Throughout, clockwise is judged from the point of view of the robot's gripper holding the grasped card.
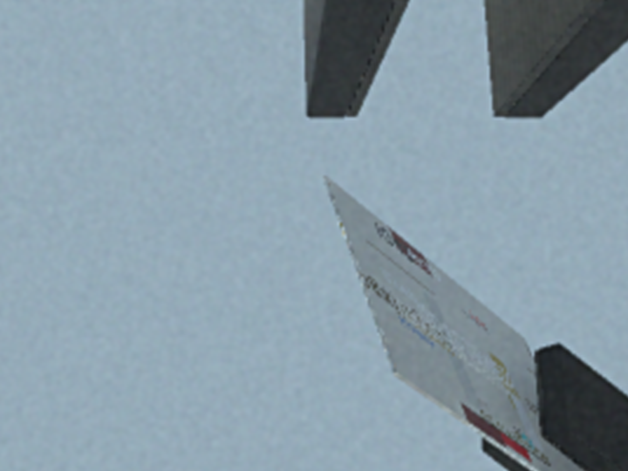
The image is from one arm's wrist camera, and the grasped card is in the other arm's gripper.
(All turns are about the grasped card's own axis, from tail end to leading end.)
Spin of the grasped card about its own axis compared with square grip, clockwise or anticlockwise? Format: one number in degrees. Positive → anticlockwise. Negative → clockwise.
-19
